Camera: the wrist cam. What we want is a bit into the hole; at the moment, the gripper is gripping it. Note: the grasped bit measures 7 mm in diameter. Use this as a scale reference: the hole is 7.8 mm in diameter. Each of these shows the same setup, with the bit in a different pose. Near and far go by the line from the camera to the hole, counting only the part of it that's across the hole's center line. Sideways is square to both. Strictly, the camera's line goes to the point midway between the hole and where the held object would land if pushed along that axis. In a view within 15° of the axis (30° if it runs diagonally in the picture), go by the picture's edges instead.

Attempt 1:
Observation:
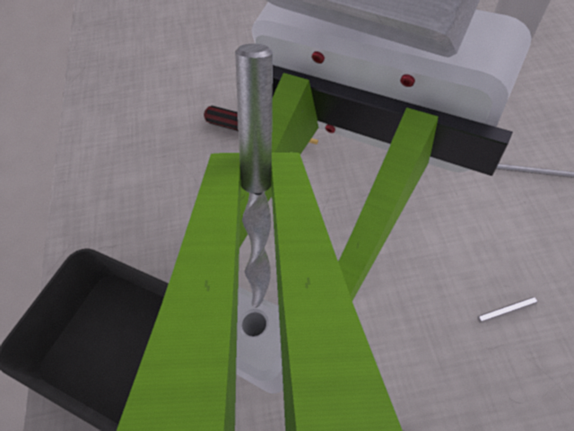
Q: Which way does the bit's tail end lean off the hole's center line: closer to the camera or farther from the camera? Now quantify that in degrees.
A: farther, 14.8°
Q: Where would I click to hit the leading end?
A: [258, 298]
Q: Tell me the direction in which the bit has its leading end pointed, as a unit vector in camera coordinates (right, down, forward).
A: [-0.03, 0.80, 0.61]

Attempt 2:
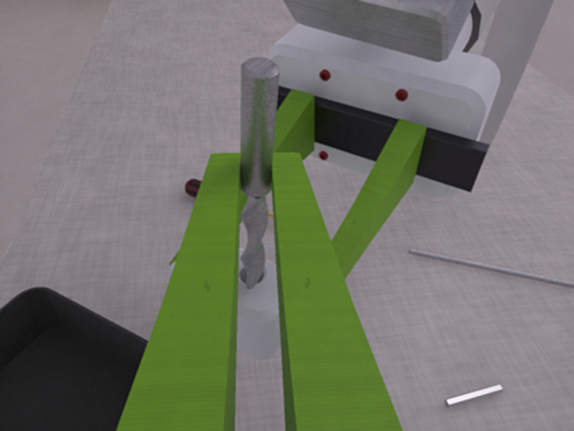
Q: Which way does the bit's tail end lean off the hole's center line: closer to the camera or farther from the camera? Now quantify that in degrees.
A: closer, 7.4°
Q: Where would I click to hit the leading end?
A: [251, 279]
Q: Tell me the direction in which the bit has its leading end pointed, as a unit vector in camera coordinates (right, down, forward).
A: [-0.08, 0.67, 0.74]

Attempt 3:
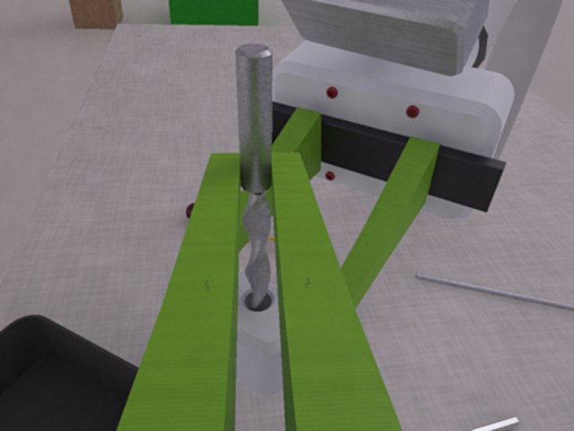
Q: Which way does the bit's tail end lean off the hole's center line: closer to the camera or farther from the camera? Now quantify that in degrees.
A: 0.0°
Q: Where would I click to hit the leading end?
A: [258, 298]
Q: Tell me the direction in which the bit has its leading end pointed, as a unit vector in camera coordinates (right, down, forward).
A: [-0.03, 0.80, 0.61]

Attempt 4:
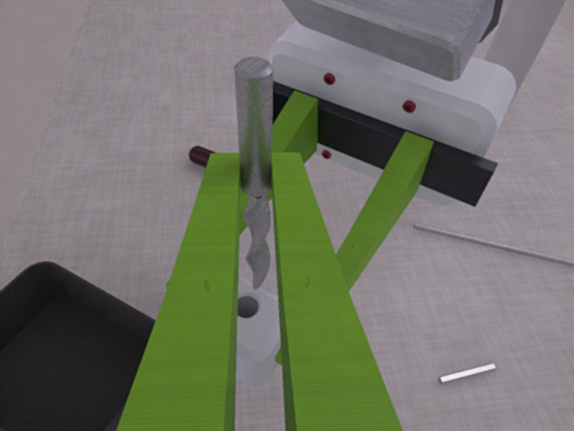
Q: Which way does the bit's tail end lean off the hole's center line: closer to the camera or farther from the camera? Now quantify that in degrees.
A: 0.0°
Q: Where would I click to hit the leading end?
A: [258, 279]
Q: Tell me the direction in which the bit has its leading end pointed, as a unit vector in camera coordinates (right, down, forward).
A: [-0.04, 0.67, 0.74]

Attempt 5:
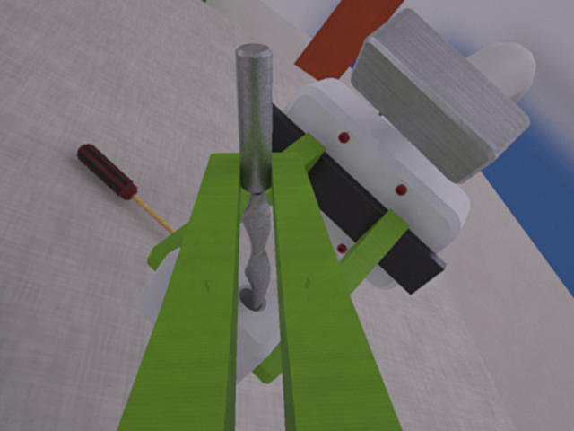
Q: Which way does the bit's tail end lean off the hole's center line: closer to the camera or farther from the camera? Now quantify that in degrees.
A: closer, 18.2°
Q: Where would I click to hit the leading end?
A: [258, 298]
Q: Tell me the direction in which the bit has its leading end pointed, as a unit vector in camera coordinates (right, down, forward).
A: [-0.03, 0.80, 0.61]

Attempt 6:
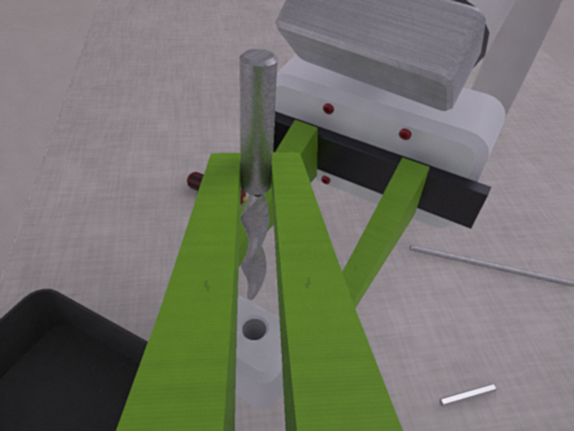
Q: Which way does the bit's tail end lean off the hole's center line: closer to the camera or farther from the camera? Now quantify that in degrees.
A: farther, 2.6°
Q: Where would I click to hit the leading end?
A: [253, 290]
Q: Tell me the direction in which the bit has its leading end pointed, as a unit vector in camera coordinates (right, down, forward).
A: [-0.07, 0.74, 0.67]

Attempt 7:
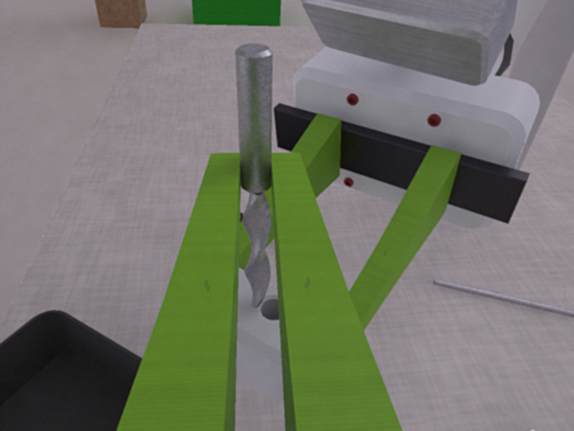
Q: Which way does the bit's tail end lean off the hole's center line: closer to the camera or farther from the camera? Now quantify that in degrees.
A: farther, 0.1°
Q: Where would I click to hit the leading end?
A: [258, 298]
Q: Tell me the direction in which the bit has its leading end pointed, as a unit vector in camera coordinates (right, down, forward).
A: [-0.03, 0.80, 0.61]

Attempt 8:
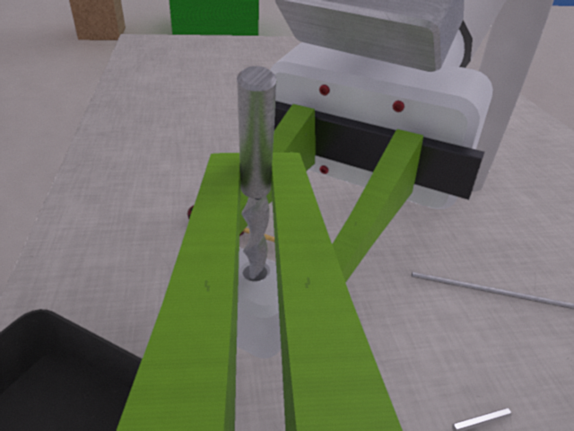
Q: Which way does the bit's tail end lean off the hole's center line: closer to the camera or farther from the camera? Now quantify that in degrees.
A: closer, 17.4°
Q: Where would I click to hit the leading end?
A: [255, 269]
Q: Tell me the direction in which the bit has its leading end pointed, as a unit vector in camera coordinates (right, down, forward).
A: [-0.06, 0.60, 0.80]
